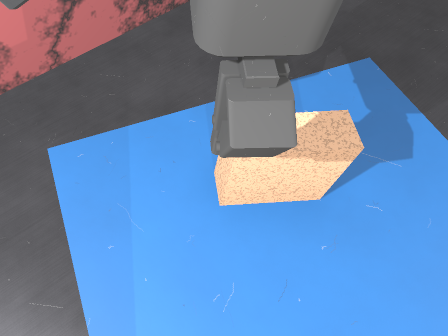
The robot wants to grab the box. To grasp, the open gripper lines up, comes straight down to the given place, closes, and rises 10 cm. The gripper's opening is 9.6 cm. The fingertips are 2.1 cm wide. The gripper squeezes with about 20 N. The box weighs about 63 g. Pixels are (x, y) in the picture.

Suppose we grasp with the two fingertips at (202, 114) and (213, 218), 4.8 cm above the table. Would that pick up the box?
No
